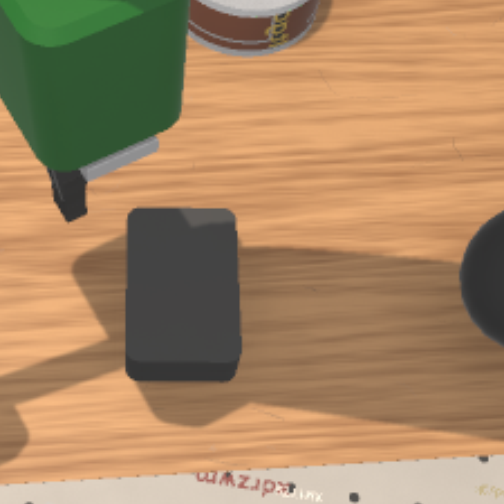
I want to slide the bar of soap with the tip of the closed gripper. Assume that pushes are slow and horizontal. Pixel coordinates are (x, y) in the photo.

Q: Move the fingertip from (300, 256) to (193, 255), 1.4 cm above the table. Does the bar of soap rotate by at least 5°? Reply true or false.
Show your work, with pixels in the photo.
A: In the photo, it goes mostly left.
The center of mass is at (181, 293).
The push's line passes above the center of mass.
Pushing left, above the center of mass, turns it counterclockwise.
Answer: true
